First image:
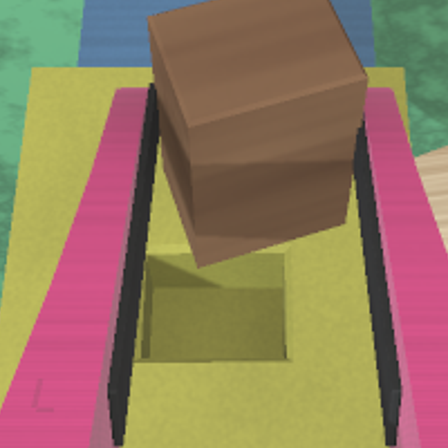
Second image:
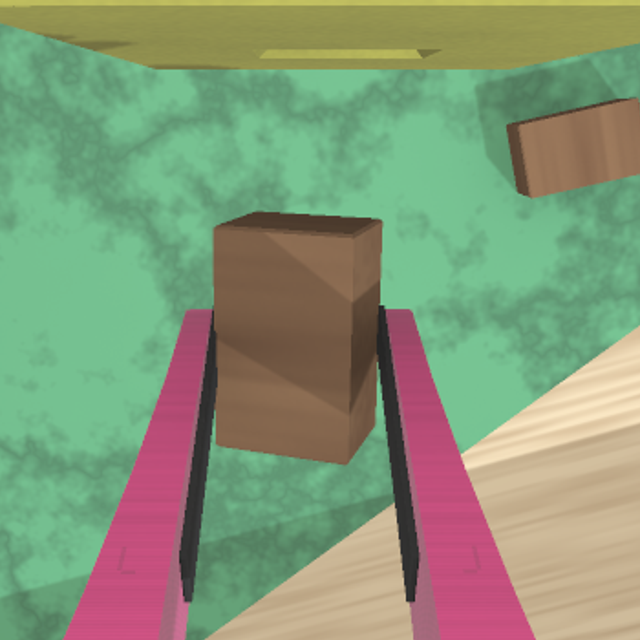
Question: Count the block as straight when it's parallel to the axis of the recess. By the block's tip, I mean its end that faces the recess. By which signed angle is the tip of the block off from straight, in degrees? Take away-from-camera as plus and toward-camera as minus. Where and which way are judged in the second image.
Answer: -2°
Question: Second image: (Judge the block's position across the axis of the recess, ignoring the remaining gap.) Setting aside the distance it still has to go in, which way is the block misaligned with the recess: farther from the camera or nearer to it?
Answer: Farther
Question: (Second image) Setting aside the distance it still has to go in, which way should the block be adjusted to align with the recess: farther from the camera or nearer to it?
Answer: Nearer
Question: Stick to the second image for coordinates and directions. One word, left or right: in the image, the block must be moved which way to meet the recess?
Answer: right
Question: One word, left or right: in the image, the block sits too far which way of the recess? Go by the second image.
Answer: left
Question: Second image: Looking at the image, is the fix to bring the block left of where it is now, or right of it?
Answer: The fix is to bring it right.
